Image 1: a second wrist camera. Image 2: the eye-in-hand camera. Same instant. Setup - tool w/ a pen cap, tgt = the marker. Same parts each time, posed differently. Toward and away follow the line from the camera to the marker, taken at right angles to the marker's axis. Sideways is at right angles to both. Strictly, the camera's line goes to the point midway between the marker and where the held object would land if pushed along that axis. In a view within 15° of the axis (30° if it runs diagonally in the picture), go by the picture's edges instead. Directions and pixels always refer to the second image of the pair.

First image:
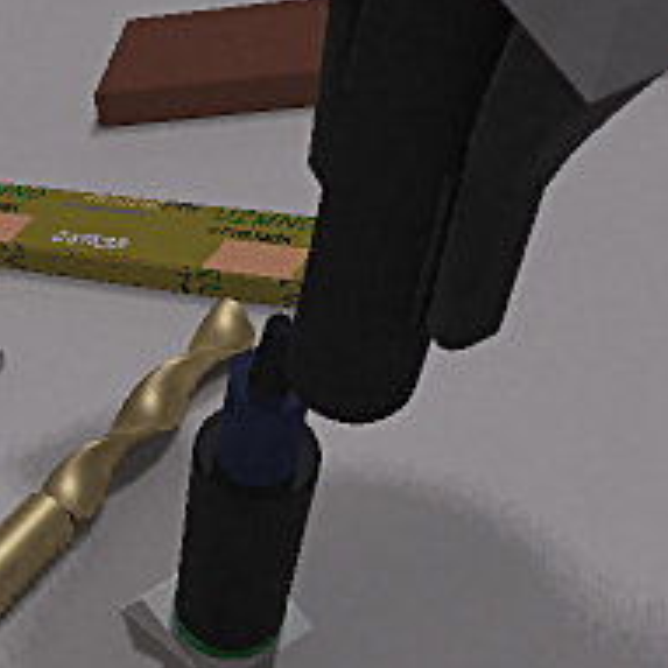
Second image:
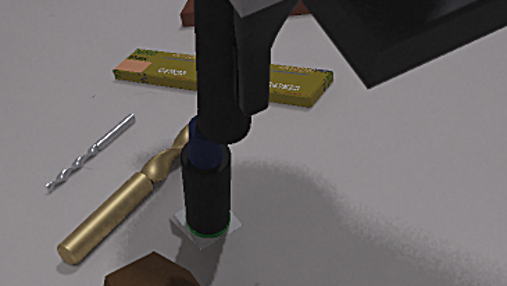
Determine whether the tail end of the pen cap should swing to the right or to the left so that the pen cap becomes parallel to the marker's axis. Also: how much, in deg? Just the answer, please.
left, 1 degree
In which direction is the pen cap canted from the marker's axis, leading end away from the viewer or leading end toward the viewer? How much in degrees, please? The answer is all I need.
away, 2 degrees
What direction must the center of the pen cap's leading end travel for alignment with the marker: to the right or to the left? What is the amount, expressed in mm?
left, 5.2 mm
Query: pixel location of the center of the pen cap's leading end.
(224, 123)

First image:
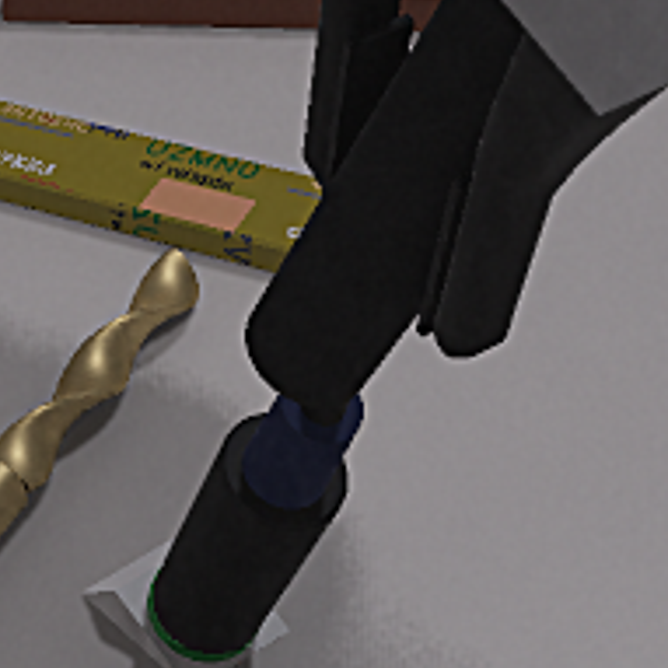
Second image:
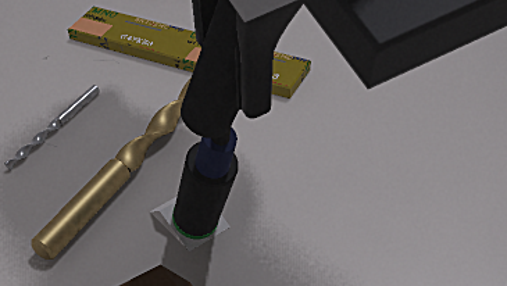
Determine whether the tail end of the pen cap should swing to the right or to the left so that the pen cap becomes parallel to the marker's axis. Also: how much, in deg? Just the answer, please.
left, 5 degrees
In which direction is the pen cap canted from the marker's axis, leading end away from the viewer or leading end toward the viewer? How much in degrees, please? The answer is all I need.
toward, 3 degrees
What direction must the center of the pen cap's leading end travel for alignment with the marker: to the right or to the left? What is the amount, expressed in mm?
right, 4.8 mm
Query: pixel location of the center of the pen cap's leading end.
(206, 116)

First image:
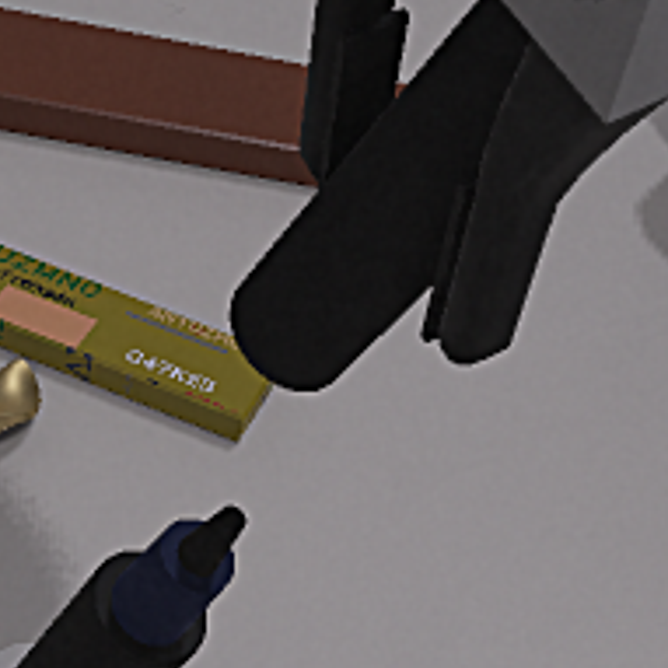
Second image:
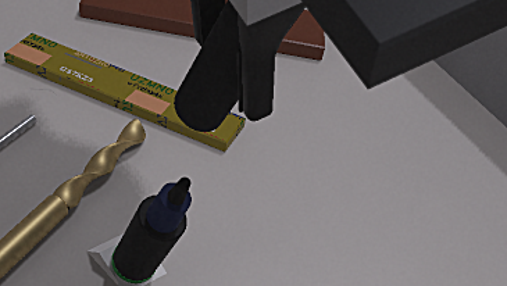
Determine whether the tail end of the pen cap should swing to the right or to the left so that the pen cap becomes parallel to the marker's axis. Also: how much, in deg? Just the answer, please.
left, 2 degrees
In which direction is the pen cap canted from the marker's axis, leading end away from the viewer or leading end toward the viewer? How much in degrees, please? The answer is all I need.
away, 3 degrees
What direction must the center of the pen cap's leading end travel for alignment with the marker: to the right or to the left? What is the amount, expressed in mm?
right, 6.6 mm
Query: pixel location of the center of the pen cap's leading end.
(198, 108)

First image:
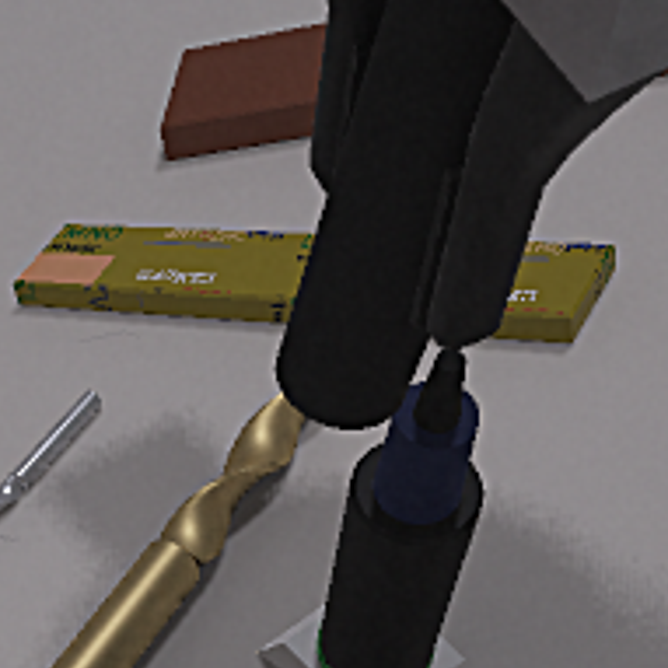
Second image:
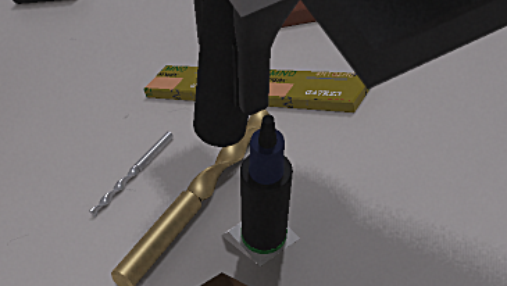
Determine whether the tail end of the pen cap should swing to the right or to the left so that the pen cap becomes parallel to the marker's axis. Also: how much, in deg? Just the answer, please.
left, 8 degrees
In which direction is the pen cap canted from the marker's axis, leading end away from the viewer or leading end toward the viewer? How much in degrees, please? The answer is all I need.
toward, 2 degrees
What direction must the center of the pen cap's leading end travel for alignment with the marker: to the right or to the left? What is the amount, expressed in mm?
right, 12.2 mm
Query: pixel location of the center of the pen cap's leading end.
(219, 126)

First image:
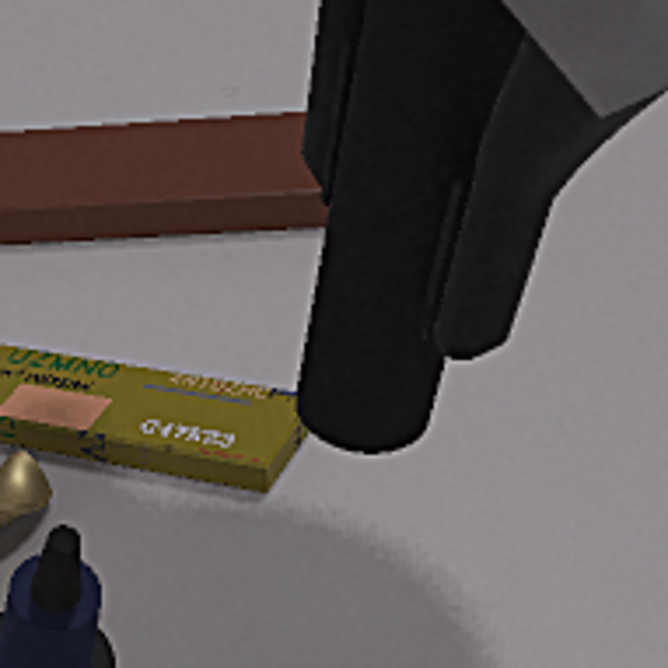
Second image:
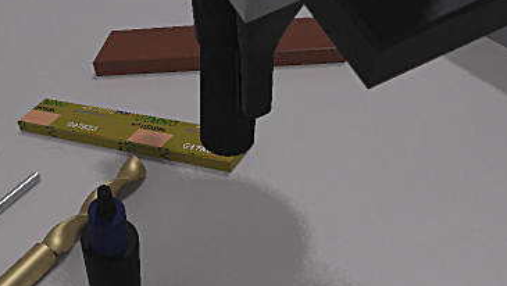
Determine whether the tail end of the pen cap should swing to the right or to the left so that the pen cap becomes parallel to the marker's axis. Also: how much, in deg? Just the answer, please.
right, 4 degrees
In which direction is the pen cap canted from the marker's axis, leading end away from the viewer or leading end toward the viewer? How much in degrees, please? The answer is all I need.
toward, 10 degrees
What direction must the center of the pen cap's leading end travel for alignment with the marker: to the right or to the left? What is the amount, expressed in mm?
left, 28.5 mm
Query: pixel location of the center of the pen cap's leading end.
(227, 139)

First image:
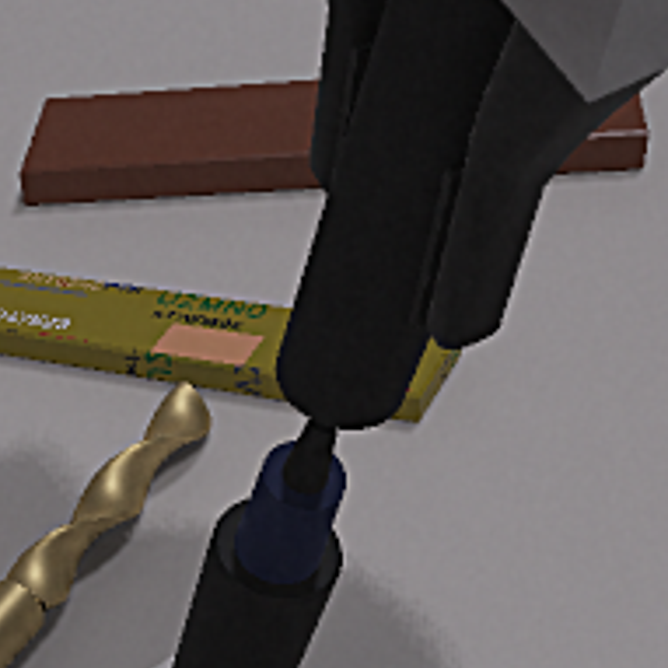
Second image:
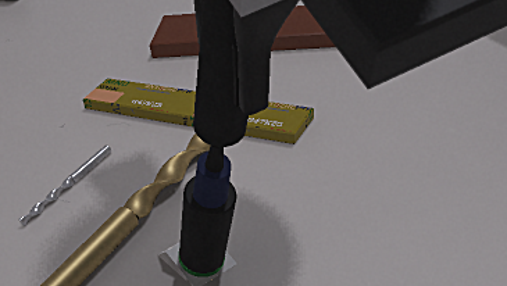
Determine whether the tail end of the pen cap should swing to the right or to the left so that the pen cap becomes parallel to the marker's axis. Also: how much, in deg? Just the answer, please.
0 degrees
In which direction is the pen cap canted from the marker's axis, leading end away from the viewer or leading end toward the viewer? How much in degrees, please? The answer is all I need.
0 degrees
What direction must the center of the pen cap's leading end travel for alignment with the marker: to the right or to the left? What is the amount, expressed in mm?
0.0 mm
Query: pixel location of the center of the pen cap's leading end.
(219, 126)
